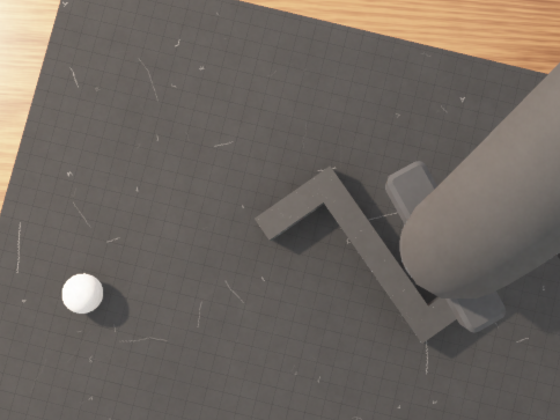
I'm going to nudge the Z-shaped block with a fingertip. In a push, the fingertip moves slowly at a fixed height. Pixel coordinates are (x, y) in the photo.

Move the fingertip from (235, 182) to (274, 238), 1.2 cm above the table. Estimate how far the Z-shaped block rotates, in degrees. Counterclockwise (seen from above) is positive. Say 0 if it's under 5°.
8
